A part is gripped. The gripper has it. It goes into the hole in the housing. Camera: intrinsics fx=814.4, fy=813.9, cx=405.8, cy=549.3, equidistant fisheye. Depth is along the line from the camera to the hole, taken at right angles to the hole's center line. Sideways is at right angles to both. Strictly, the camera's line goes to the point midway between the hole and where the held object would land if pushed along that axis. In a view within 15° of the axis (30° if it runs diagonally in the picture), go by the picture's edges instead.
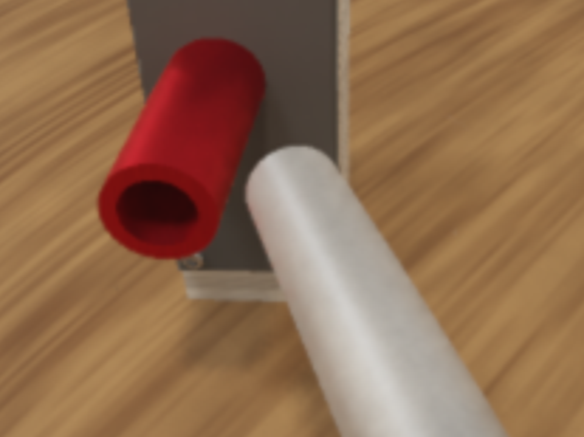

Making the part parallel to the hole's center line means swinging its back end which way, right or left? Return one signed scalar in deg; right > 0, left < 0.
-15
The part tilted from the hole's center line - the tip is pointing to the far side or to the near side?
far side
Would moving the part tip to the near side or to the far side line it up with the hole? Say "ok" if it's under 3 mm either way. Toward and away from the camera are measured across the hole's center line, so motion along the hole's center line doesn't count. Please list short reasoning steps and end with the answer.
Tip at [291, 185], hole at [157, 213]
Gap along the axis ≈ 9.4 mm
Pushed straight in, it lands at [300, 152]
Its miss has a component of 101.0 px to the near side
Scale that way ≈ 4.59 px/mm
Offset = 101.0 / 4.59 = 22.0 mm
So: far side
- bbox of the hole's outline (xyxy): [116, 180, 199, 245]
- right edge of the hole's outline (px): [197, 225]
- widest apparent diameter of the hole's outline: 85 px
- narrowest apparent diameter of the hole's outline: 64 px
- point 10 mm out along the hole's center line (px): [142, 250]
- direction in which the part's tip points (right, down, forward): [-0.32, -0.74, 0.60]
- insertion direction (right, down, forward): [0.05, -0.88, 0.47]
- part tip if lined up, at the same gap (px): [143, 248]
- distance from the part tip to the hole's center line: 29.4 mm
